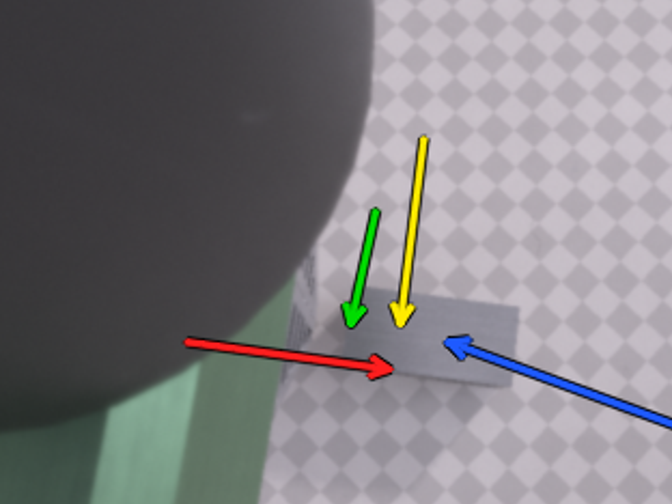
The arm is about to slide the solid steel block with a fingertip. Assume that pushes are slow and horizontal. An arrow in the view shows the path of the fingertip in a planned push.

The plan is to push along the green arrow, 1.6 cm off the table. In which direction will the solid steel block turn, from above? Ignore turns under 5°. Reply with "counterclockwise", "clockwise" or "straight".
counterclockwise
